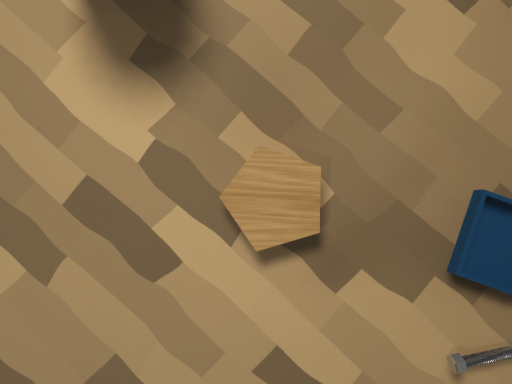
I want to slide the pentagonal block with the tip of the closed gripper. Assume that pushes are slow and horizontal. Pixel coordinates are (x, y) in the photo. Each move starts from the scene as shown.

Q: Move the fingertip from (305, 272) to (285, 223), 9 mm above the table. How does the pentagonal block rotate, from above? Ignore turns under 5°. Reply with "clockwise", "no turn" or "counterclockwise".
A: no turn

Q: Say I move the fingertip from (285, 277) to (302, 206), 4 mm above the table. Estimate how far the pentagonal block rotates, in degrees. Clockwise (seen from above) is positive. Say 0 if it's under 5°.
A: -36

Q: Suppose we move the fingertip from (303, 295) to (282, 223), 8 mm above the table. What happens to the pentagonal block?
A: It slides along with almost no turn.

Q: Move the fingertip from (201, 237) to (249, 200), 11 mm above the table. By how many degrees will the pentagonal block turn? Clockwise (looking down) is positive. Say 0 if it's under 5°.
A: 18

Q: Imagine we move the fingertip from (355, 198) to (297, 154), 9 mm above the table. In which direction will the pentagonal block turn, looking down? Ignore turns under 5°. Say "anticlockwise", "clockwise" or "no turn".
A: anticlockwise

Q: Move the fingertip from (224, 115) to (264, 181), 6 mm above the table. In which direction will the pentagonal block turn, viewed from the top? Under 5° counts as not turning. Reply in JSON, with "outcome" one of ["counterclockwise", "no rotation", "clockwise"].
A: {"outcome": "no rotation"}
